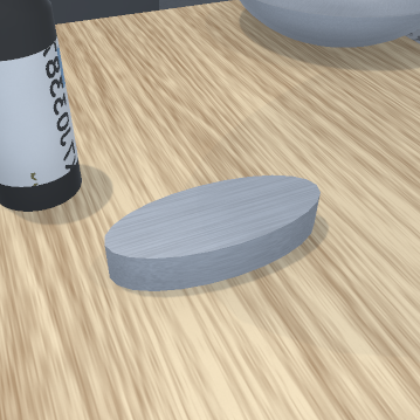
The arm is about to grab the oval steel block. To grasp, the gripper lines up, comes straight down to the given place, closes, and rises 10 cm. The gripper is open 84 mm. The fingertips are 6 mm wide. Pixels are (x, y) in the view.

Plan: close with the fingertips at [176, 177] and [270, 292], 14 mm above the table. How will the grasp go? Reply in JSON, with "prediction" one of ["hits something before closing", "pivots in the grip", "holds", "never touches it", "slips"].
{"prediction": "holds"}
